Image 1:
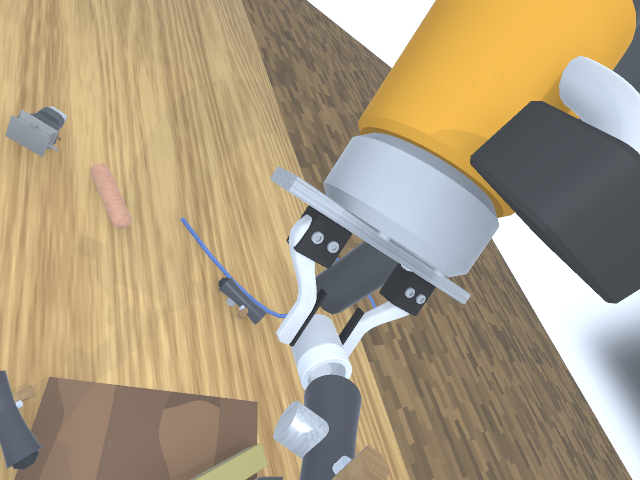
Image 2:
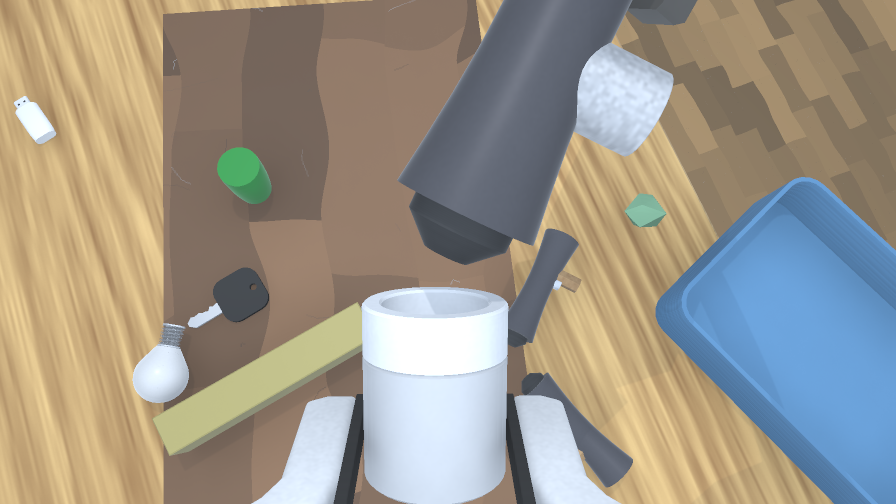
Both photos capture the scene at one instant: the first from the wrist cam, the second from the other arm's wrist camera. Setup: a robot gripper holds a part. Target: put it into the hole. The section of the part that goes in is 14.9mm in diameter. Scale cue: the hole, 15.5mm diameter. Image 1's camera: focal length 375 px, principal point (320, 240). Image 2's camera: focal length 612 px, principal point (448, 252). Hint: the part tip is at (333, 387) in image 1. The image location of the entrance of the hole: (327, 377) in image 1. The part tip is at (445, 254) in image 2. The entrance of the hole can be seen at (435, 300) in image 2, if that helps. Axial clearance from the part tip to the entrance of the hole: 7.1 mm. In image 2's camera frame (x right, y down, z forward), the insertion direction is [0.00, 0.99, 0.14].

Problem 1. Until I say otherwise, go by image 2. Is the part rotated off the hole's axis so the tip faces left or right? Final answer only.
Left

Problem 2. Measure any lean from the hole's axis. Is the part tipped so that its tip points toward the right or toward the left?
Its tip points toward the left.

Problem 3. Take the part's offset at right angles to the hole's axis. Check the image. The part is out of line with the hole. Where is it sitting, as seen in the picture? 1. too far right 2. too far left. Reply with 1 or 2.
1

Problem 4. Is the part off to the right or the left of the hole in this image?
The right

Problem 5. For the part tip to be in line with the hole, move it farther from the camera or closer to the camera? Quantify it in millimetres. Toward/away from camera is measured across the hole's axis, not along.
2.1 mm farther

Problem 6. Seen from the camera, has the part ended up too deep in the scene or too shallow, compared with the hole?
Too shallow

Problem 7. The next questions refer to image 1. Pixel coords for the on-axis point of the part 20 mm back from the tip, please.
(330, 427)

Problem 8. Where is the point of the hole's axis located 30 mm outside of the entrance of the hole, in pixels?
(353, 450)

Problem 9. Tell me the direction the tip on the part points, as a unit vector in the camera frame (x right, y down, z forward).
[0.08, -0.27, 0.96]

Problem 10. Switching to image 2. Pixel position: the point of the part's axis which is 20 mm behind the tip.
(508, 122)

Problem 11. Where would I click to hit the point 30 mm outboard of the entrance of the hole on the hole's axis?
(435, 87)

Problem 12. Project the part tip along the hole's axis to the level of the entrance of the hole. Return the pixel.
(445, 304)

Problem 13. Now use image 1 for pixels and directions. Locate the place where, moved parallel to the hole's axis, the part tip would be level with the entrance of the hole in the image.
(328, 372)
